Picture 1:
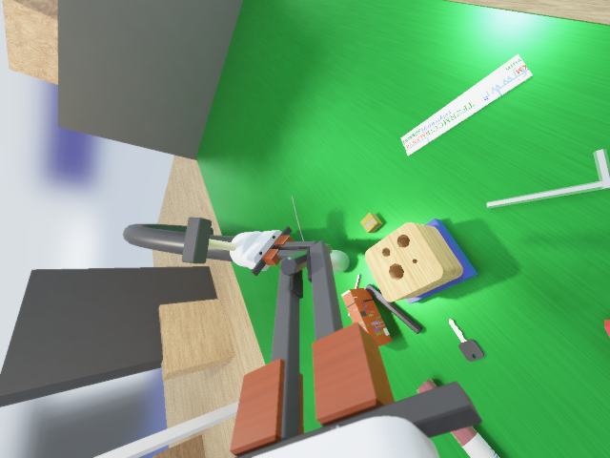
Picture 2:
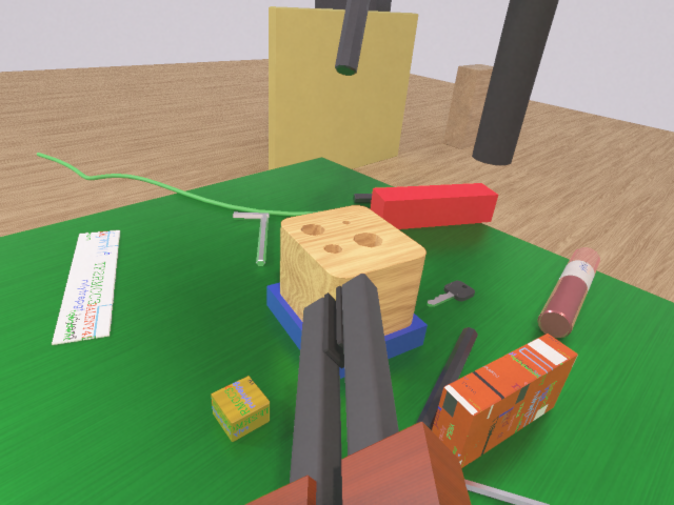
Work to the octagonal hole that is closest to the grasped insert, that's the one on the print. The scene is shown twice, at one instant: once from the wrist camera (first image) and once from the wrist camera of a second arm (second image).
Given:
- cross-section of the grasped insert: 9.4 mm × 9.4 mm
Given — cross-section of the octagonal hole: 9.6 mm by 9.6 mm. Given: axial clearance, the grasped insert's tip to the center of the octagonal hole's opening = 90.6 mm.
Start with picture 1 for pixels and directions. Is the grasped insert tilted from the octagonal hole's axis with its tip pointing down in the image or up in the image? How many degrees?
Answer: 7 deg up

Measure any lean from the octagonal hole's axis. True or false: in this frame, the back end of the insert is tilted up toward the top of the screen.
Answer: False

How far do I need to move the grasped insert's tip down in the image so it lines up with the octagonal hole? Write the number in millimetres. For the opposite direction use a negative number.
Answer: +1.2

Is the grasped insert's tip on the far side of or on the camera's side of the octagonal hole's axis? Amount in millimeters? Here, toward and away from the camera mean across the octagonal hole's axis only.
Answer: 0.9 mm to the camera's side

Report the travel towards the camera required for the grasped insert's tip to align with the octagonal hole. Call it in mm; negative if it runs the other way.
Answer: -0.9

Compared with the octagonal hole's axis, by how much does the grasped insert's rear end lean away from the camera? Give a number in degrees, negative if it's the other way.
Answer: -31

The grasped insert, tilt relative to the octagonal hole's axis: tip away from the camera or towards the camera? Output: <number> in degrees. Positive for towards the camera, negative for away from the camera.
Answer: -31
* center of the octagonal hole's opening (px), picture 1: (386, 252)
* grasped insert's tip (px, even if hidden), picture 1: (327, 249)
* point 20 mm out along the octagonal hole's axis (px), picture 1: (375, 252)
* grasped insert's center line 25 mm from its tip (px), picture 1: (319, 252)
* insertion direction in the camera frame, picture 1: [0.77, 0.08, 0.64]
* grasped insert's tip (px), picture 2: (345, 71)
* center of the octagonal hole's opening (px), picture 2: (333, 248)
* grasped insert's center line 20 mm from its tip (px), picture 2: (353, 28)
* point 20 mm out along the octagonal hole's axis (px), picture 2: (336, 215)
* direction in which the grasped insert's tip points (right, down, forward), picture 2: [-0.18, 0.98, -0.03]
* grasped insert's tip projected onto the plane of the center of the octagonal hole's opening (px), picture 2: (331, 247)
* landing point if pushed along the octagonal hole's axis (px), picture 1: (386, 251)
